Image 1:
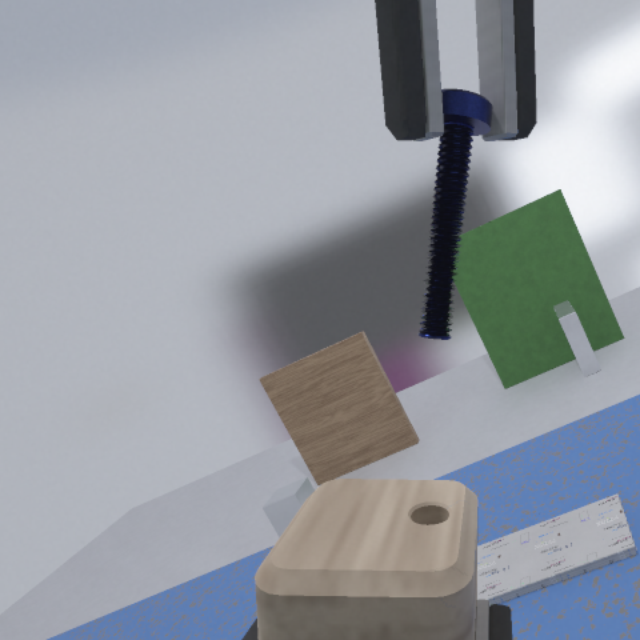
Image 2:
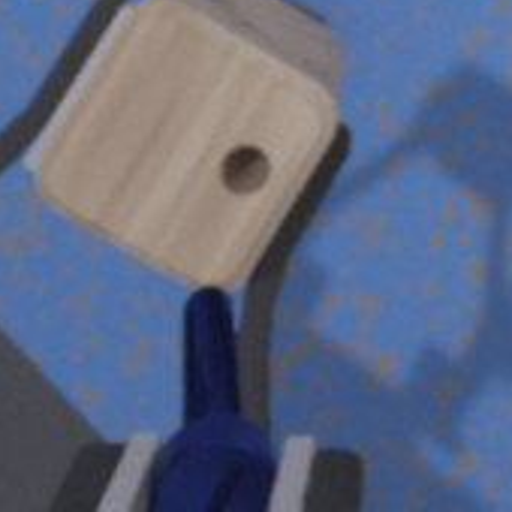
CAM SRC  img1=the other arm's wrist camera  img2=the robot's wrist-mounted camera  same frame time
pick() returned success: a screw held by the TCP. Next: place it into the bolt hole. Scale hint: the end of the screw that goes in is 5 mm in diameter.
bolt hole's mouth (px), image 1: [430, 512]
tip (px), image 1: [434, 337]
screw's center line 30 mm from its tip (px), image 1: [457, 129]
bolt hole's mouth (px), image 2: [245, 171]
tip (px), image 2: [208, 309]
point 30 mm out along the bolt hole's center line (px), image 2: [213, 280]
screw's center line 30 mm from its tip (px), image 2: [214, 474]
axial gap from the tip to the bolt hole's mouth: 28.9 mm
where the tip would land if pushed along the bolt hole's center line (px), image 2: [239, 198]
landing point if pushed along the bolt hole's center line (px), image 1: [435, 524]
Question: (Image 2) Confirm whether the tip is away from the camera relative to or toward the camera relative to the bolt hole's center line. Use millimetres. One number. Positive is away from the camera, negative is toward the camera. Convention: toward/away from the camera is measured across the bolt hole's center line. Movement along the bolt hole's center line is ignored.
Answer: 3.4
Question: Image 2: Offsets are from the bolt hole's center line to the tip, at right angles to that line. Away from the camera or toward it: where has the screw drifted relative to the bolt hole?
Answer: Away from it
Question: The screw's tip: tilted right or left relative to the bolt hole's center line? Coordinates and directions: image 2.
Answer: left
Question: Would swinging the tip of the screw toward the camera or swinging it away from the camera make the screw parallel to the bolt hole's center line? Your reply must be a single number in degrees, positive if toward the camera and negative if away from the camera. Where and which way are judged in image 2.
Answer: 5
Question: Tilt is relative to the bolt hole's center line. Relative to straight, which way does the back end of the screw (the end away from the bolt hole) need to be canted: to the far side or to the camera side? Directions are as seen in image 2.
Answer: Far side
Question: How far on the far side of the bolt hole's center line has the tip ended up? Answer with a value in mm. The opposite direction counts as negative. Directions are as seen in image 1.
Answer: -3.3
